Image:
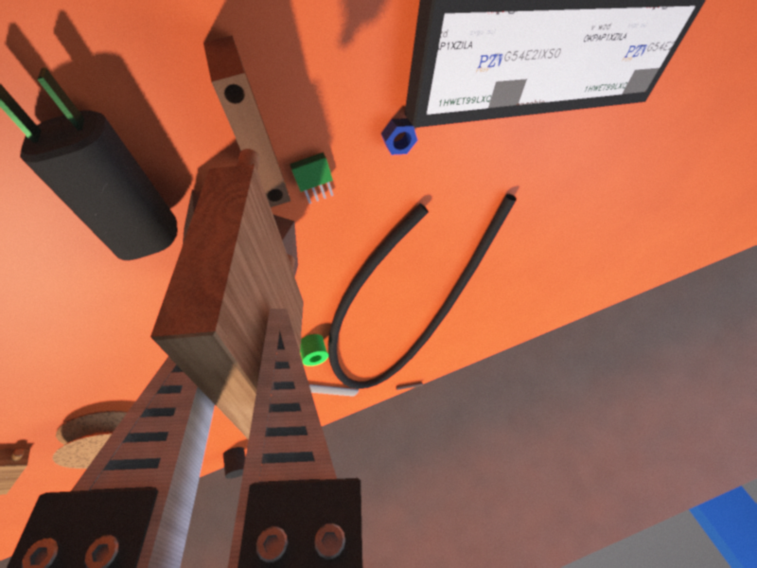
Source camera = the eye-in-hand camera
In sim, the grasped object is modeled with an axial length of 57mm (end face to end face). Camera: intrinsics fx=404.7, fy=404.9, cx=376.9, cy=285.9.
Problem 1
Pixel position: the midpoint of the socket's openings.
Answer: [257, 150]
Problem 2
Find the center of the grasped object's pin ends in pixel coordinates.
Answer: [270, 213]
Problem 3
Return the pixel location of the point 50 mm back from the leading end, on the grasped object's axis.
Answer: [243, 372]
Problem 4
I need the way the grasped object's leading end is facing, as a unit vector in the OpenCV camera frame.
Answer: [-0.05, -0.77, 0.63]
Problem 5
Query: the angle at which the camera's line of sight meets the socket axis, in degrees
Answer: 31.9°
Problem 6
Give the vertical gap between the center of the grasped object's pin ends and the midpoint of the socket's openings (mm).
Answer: 27.5 mm
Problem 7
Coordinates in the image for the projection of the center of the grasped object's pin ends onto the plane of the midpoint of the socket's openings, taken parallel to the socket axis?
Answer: [255, 159]
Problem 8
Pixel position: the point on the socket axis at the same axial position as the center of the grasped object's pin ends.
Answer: [272, 204]
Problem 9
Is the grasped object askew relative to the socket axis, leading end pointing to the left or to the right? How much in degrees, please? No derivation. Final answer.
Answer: Right, 16.2°
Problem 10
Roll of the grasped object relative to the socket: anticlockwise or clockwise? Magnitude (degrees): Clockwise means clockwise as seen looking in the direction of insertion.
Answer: Clockwise, 2.3°
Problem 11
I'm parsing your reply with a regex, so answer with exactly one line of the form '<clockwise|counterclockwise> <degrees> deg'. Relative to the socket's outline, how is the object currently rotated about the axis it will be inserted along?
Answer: clockwise 2.3 deg
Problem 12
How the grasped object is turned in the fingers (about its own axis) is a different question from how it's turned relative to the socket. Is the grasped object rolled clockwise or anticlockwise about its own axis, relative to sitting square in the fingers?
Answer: Anticlockwise
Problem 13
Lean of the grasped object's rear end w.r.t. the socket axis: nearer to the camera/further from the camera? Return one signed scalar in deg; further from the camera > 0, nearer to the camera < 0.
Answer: -1.4
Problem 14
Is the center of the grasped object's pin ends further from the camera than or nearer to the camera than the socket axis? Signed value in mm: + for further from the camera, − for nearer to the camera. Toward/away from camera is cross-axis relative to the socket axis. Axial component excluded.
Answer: 3.0
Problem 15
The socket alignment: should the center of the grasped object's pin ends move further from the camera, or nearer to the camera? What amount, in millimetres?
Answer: Nearer, 3.0 mm
